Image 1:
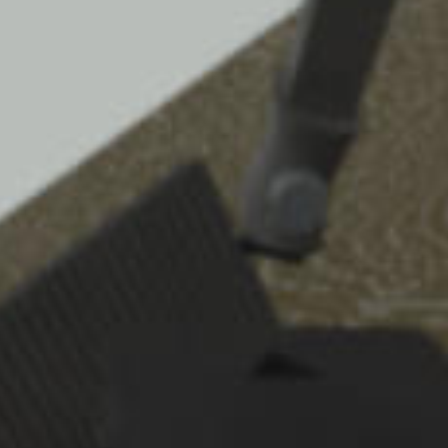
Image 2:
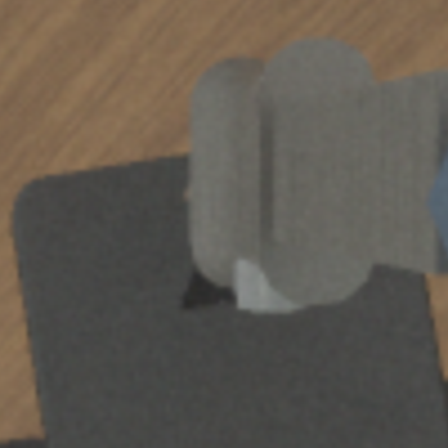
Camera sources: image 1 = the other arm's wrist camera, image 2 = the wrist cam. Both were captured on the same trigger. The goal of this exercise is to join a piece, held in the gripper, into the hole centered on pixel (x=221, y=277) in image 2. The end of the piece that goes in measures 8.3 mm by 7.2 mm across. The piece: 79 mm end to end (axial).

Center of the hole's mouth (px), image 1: [282, 366]
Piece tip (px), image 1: [268, 250]
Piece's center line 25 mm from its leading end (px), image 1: [328, 59]
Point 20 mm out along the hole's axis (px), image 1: [294, 206]
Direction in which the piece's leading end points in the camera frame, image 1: [-0.19, 0.84, 0.51]
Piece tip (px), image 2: [219, 173]
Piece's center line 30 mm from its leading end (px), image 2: [380, 172]
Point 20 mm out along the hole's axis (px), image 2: [263, 269]
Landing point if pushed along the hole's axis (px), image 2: [199, 186]
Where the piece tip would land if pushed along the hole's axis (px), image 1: [262, 335]
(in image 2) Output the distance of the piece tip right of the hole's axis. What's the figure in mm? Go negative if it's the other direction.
-2.3
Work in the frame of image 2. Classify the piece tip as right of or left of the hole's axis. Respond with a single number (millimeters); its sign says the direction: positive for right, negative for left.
-2.3
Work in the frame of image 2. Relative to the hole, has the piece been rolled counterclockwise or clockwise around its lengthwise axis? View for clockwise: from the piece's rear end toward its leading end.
Clockwise
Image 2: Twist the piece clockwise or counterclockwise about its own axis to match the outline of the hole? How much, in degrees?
Counterclockwise, 6.4°
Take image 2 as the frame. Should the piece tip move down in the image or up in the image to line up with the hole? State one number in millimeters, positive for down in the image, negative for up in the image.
10.1
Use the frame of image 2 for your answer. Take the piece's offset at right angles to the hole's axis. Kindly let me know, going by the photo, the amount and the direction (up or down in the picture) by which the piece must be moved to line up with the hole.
Down, 10.1 mm
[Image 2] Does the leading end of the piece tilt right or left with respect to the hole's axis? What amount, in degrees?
Left, 12.0°
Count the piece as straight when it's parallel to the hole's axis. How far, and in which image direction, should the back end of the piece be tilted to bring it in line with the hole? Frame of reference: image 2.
12.0° to the left
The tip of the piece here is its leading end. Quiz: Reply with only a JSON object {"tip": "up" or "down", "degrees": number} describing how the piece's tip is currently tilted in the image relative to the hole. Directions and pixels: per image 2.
{"tip": "up", "degrees": 7.0}
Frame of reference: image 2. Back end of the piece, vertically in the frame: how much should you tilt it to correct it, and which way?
7.0°, up
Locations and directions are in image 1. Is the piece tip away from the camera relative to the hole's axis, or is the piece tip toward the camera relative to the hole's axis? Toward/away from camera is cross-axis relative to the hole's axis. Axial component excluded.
Away
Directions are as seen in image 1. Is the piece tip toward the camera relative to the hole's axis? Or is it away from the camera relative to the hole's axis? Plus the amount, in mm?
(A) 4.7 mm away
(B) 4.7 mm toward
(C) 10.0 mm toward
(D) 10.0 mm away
D
